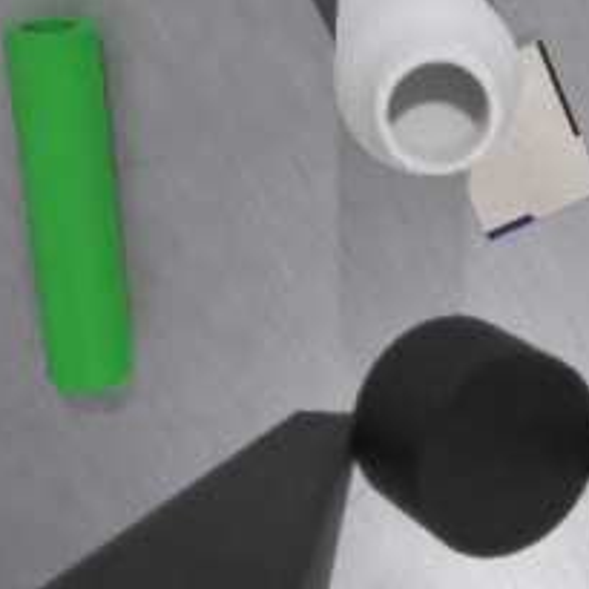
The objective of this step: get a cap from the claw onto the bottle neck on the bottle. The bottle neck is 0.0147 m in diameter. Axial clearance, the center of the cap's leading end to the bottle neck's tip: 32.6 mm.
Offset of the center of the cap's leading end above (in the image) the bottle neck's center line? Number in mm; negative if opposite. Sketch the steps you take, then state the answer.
Leading end at [440, 412], bottle neck at [438, 113]
Gap along the axis ≈ 32.6 mm
Pushed straight on, it lands at [424, 311]
Its miss has a component of 198.0 px toward the bottom of the picture
Scale that way ≈ 8.23 px/mm
Offset = 198.0 / 8.23 = 24.1 mm
Final answer: -24.1
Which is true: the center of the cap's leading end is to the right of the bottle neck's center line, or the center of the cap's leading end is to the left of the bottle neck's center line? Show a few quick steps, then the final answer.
Leading end at [440, 412], bottle neck at [438, 113]
Gap along the axis ≈ 32.6 mm
Pushed straight on, it lands at [424, 311]
Its miss has a component of 14.5 px to the left
Scale that way ≈ 8.44 px/mm
Offset = 14.5 / 8.44 = 1.7 mm
Final answer: Left
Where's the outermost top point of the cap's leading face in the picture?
[441, 315]
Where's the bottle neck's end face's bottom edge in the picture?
[438, 175]
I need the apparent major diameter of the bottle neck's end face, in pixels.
127 px
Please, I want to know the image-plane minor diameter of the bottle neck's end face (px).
125 px
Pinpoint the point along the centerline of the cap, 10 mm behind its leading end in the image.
[494, 446]
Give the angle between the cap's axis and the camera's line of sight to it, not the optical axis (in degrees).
38 degrees
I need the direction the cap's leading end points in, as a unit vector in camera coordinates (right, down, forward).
[-0.51, -0.31, 0.80]
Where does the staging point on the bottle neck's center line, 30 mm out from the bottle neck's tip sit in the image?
[456, 171]
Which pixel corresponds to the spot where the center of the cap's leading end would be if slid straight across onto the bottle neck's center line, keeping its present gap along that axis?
[458, 177]
